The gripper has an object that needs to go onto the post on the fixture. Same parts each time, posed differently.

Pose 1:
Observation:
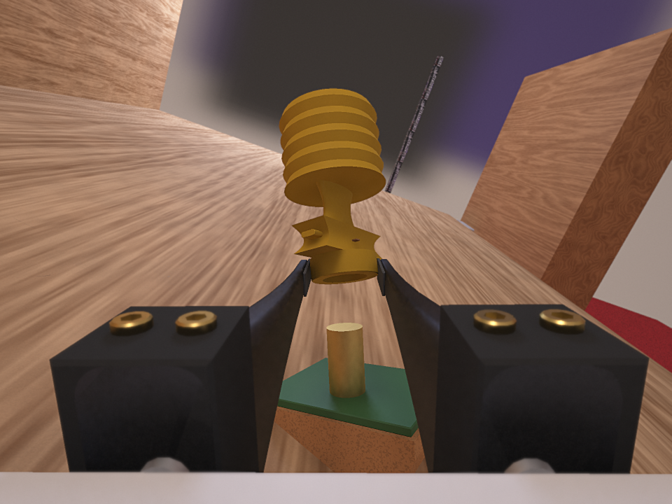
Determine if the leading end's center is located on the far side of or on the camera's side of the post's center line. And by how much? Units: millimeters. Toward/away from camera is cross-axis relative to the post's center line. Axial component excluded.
camera's side, 26.8 mm

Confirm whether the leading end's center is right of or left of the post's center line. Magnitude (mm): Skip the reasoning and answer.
right, 1.2 mm

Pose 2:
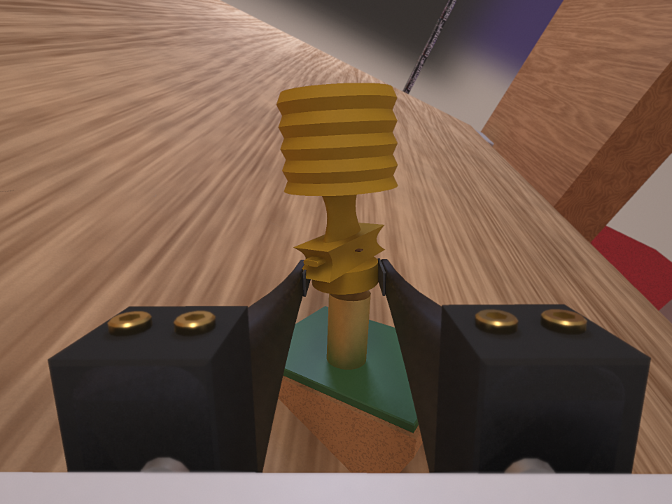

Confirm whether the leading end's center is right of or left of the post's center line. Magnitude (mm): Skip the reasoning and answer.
left, 2.0 mm
